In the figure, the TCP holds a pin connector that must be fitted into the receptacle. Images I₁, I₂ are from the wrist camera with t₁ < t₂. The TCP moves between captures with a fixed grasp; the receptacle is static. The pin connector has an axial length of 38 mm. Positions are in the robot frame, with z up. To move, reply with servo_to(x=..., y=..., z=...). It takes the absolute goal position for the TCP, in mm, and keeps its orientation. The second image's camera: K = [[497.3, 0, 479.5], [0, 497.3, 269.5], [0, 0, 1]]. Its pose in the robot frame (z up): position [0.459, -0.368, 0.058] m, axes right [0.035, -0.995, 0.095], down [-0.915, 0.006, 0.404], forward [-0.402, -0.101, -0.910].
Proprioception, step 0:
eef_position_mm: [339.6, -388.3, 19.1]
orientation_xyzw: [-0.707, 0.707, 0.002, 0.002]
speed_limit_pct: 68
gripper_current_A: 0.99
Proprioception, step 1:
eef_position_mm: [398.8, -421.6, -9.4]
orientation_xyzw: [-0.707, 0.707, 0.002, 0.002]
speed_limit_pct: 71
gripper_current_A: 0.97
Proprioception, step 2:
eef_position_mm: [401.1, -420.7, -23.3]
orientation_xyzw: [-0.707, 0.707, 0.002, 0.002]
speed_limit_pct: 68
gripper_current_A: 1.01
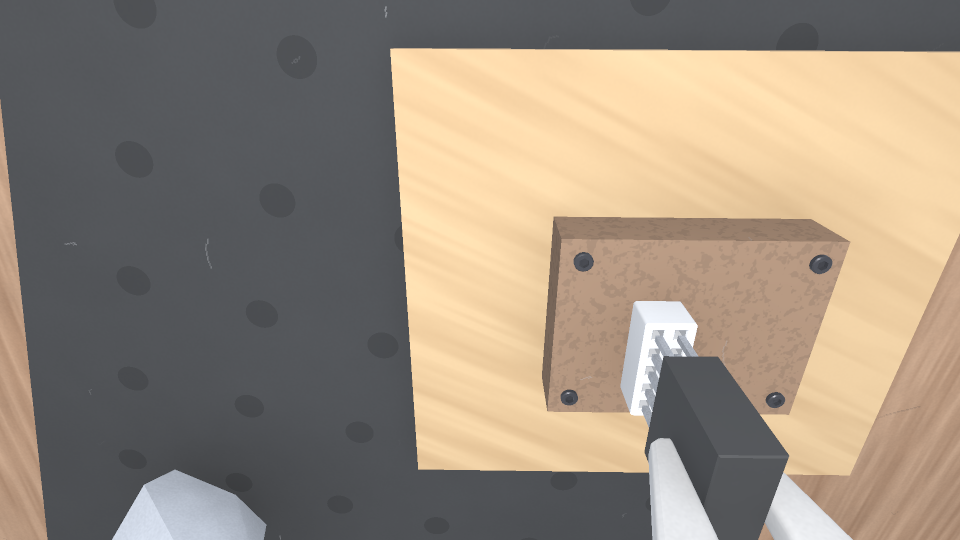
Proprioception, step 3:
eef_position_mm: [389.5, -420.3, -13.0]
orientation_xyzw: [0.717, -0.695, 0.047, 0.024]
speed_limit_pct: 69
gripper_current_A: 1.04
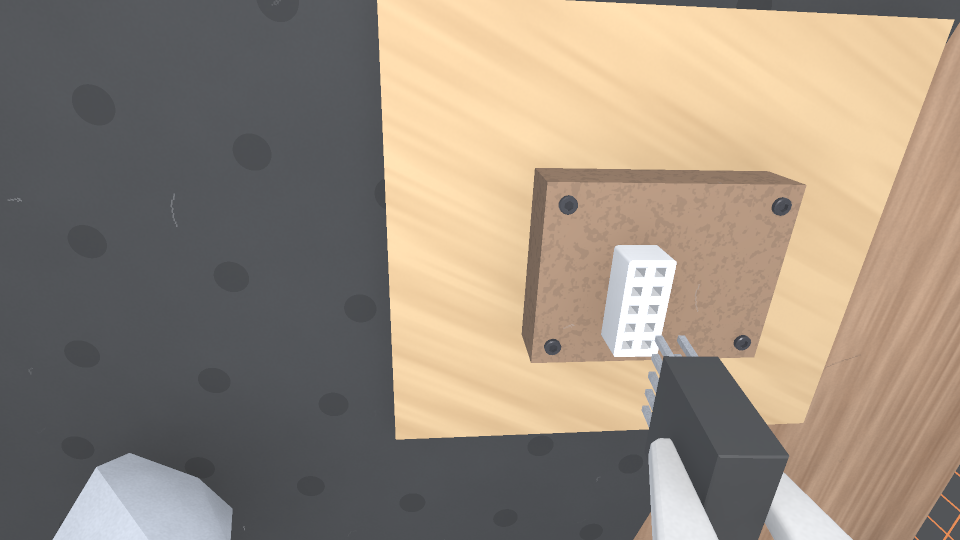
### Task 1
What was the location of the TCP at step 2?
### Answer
[401.1, -420.7, -23.3]
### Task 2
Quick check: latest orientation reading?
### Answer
[0.717, -0.695, 0.047, 0.024]
